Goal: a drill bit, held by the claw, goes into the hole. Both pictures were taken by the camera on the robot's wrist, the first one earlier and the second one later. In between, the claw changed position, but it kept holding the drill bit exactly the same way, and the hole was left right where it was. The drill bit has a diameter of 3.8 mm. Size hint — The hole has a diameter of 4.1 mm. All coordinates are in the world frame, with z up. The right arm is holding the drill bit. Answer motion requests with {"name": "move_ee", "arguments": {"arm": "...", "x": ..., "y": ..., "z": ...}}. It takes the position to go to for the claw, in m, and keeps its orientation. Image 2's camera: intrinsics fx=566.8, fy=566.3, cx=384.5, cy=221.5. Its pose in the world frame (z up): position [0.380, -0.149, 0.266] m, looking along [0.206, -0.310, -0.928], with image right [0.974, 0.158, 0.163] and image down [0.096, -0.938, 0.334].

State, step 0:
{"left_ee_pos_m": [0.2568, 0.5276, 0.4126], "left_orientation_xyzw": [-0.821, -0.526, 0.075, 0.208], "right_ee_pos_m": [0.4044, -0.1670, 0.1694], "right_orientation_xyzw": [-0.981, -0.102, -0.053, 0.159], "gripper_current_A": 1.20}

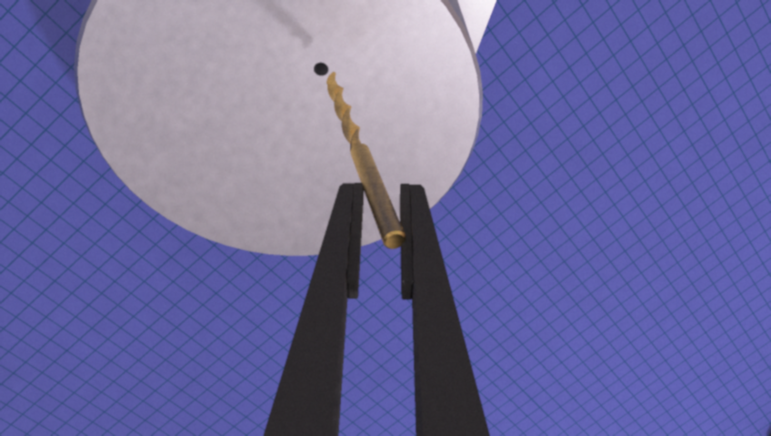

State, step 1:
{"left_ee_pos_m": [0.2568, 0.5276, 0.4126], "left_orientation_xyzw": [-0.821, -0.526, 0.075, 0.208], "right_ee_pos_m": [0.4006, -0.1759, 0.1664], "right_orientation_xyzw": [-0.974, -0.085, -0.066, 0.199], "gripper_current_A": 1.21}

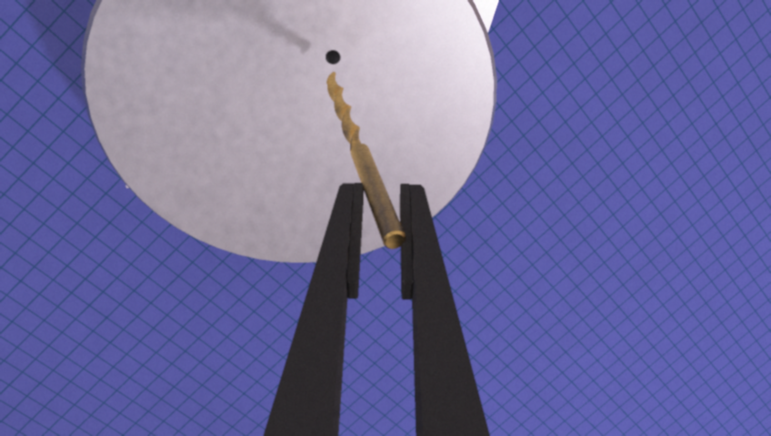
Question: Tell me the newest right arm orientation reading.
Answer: [-0.974, -0.085, -0.066, 0.199]

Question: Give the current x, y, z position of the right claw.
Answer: [0.4006, -0.1759, 0.1664]

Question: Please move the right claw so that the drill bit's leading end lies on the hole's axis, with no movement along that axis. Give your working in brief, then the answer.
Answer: Now at [0.4006, -0.1759, 0.1664]
Move by [0.0008, -0.0001, 0.0000]
x: 0.4006 + 0.0008 = 0.4014
y: -0.1759 - 0.0001 = -0.1760
z: 0.1664 + 0.0000 = 0.1664
So: {"name": "move_ee", "arguments": {"arm": "right", "x": 0.4014, "y": -0.1760, "z": 0.1664}}

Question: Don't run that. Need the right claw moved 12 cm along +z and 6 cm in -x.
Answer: {"name": "move_ee", "arguments": {"arm": "right", "x": 0.3406, "y": -0.1759, "z": 0.2864}}
